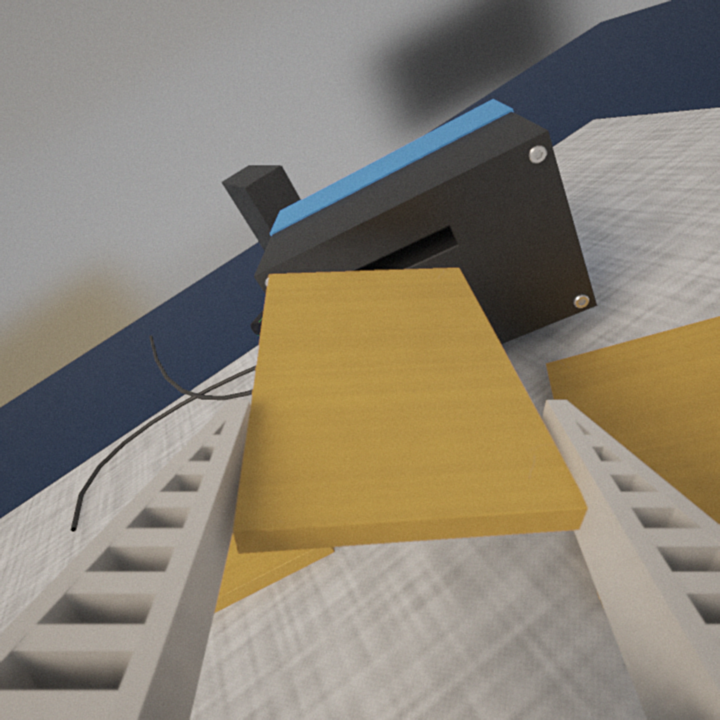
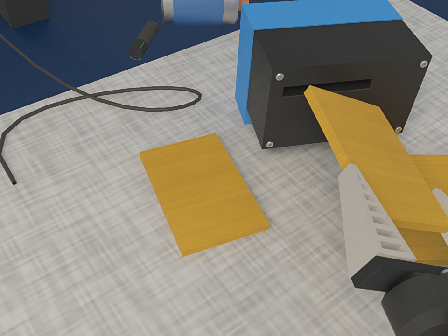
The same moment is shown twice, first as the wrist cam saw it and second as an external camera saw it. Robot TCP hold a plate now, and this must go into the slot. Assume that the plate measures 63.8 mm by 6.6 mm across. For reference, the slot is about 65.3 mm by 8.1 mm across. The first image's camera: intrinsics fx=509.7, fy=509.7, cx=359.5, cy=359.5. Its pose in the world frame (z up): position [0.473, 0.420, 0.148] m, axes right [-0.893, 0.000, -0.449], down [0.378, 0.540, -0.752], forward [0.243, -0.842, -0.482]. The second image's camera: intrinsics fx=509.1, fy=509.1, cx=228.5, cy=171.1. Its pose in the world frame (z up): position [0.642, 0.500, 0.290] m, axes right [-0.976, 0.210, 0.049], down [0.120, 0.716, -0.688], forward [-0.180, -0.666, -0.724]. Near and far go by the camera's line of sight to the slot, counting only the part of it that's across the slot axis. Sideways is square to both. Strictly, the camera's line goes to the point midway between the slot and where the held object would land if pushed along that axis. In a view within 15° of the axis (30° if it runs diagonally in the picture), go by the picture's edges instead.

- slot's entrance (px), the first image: [375, 272]
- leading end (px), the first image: [365, 279]
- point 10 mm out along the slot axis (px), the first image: [375, 283]
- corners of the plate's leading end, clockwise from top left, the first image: [268, 274], [458, 267], [456, 285], [270, 291]
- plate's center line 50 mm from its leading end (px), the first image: [382, 367]
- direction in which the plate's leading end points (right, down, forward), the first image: [-0.08, -0.58, 0.81]
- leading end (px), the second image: [343, 100]
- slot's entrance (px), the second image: [328, 88]
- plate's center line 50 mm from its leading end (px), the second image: [375, 157]
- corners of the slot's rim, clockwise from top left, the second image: [284, 87], [372, 79], [369, 88], [282, 97]
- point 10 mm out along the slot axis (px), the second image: [333, 96]
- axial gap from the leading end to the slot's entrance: 0.0246 m
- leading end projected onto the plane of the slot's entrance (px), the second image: [330, 77]
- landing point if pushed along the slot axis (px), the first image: [364, 253]
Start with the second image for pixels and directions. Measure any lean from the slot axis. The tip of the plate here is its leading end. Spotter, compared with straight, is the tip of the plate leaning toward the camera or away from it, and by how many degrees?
Toward the camera, 5.6°
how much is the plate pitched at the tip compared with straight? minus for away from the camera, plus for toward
+5.6°
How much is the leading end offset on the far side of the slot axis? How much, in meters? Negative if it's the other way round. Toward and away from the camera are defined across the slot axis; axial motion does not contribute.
-0.0075
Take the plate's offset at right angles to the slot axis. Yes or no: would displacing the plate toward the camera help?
No
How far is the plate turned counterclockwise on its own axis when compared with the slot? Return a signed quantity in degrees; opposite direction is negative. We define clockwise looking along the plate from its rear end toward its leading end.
-26.7
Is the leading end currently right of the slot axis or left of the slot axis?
right
